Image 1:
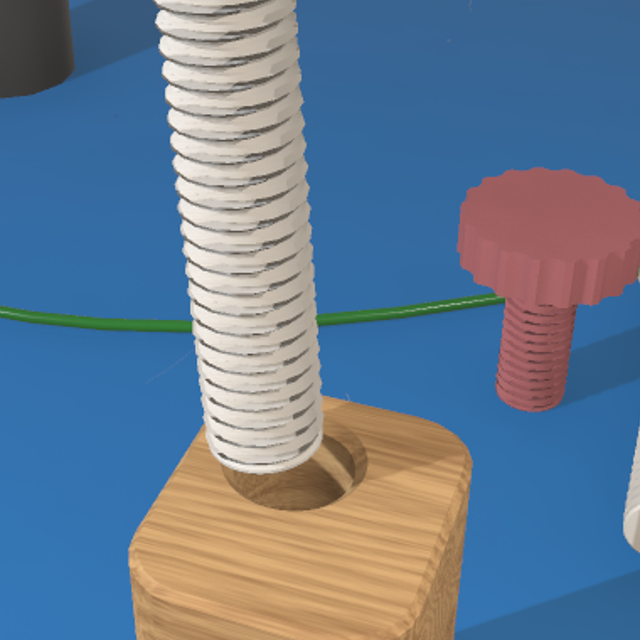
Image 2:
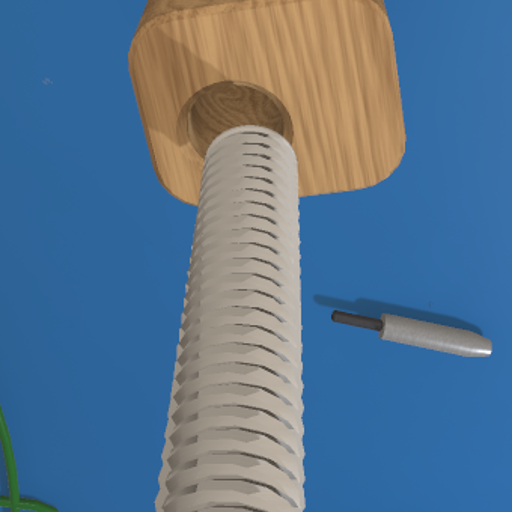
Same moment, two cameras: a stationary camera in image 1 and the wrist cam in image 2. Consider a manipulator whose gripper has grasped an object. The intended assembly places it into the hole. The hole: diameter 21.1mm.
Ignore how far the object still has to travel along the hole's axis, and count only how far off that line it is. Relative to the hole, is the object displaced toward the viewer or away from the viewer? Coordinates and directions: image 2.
Away from the viewer

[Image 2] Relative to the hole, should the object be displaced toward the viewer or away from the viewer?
Toward the viewer

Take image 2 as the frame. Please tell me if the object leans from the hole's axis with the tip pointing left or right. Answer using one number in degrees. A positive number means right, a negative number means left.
0

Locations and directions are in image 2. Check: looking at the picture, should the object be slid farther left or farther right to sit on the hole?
Farther left

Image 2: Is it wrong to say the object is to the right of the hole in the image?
No

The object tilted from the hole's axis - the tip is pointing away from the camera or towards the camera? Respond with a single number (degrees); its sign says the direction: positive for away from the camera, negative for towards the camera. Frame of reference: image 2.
-4
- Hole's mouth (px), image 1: x=294, y=459
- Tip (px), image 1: x=265, y=439
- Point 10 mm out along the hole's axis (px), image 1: x=294, y=414
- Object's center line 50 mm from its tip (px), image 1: x=240, y=173
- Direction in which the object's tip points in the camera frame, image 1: [0.08, 0.83, 0.55]
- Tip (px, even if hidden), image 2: x=250, y=162
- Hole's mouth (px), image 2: x=234, y=133
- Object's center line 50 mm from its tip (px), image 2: x=239, y=351
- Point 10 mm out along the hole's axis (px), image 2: x=232, y=158
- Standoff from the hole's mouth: 0.006 m
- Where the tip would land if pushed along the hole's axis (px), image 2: x=251, y=147
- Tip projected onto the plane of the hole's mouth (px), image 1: x=266, y=465
